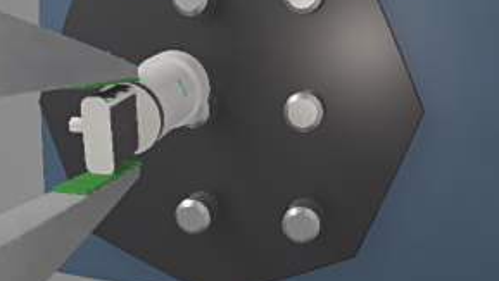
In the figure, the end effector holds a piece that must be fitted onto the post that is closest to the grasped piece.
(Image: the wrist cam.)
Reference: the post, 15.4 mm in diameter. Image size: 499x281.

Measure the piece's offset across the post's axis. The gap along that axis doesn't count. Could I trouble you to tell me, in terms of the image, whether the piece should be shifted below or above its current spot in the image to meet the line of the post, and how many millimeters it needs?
Below, 10.9 mm
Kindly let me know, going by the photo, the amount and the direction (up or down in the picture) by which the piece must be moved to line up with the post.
Down, 10.9 mm
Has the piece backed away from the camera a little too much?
No
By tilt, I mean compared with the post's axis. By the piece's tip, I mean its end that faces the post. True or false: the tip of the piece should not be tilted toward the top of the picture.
True
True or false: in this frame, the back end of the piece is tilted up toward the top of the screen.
False
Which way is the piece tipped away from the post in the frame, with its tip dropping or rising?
rising
